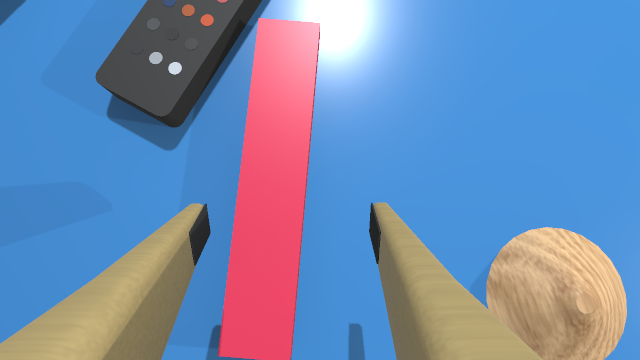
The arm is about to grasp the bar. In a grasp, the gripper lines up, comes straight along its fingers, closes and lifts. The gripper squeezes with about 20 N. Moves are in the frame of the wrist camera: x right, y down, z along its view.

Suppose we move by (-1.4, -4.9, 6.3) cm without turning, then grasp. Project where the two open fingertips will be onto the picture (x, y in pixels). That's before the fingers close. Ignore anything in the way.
(216, 116) and (328, 115)

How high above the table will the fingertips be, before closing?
1.0 cm

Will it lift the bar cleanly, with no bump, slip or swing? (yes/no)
yes

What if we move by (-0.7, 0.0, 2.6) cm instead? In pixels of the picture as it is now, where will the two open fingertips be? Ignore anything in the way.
(209, 212) and (346, 211)

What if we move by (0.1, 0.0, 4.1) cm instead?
(235, 209) and (361, 209)
